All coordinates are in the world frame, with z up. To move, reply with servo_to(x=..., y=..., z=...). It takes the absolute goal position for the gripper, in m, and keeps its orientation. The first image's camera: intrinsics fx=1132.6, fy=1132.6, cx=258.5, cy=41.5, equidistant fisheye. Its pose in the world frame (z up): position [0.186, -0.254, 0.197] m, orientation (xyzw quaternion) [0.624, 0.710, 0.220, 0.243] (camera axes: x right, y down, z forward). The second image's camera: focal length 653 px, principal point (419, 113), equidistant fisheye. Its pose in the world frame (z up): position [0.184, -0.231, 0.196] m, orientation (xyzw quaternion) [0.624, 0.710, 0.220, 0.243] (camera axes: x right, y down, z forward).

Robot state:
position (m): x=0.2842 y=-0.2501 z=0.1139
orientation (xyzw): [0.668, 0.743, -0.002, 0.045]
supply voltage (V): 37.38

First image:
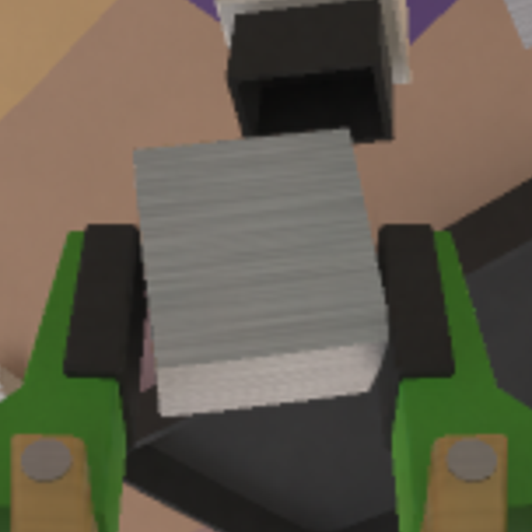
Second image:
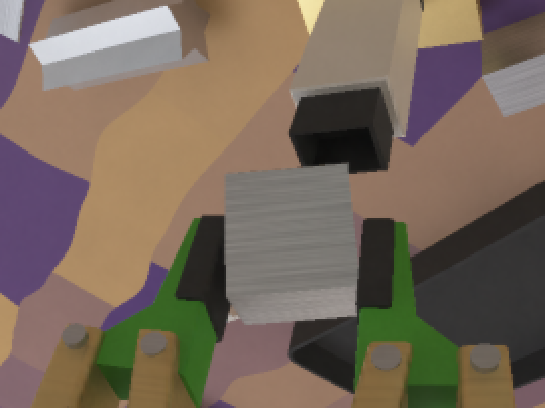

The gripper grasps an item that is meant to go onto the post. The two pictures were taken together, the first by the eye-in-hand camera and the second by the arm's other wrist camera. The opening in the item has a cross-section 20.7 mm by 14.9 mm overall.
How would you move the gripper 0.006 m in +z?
servo_to(x=0.2842, y=-0.2501, z=0.1199)
